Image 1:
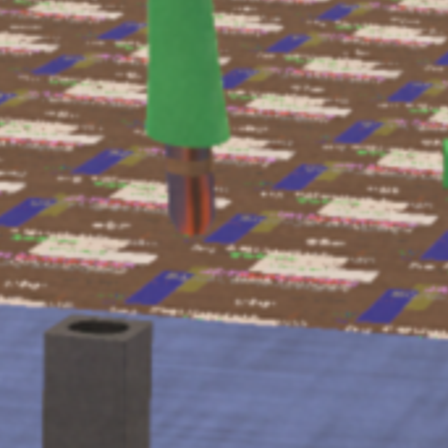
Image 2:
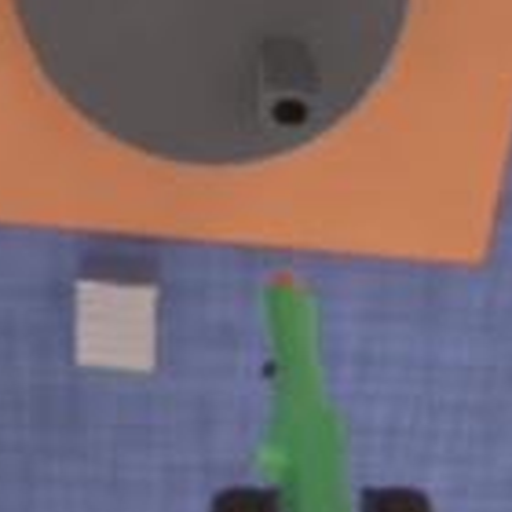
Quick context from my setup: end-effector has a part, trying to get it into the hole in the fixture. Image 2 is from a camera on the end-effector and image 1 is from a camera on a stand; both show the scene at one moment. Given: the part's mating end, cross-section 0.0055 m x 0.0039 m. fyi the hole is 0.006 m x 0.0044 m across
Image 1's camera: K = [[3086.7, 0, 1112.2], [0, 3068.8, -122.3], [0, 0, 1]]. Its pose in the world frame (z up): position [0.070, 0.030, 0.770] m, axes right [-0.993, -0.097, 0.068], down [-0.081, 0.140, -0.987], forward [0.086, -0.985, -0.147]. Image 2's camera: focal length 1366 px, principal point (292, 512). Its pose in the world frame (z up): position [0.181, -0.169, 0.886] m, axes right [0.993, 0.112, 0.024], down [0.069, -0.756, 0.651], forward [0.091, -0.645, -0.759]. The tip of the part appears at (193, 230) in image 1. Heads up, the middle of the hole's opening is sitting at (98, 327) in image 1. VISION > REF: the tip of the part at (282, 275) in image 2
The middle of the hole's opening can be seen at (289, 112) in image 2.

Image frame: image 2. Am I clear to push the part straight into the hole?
No. Tilt the part's rear end 2 degrees left and 8 degrees to the far side, pivoting on its tip. Turn it 19 degrees counterclockwise, as seen from its rear end. Shift the part 2.4 mm right and 29.5 mm to the near side. Then guide it straight in.
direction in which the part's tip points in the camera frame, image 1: [-0.03, 0.96, 0.29]
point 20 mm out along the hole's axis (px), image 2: (292, 167)
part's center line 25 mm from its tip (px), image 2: (290, 334)
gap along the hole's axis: 2.4 mm
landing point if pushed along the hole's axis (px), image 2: (282, 268)
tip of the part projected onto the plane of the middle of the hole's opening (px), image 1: (192, 251)
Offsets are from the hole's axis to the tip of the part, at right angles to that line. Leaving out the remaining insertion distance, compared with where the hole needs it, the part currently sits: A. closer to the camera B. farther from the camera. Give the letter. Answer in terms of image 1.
B
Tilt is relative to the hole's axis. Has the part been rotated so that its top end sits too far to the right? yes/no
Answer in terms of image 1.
no
